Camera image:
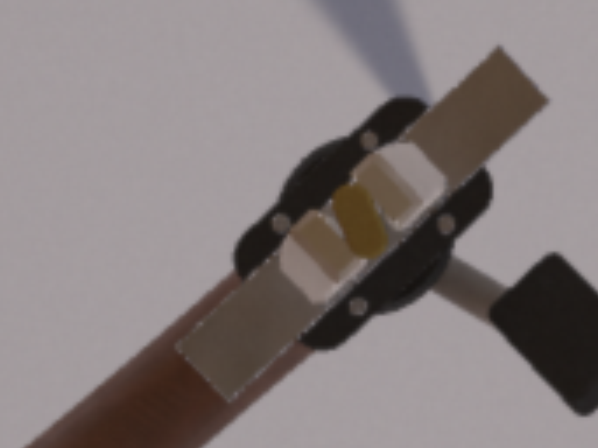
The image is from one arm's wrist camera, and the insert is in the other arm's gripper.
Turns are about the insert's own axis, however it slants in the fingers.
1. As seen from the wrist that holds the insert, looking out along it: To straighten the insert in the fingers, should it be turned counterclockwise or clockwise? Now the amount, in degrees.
clockwise, 19 deg
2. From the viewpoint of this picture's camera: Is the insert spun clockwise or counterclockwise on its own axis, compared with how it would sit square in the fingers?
clockwise
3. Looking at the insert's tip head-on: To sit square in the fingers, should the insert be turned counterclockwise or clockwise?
counterclockwise
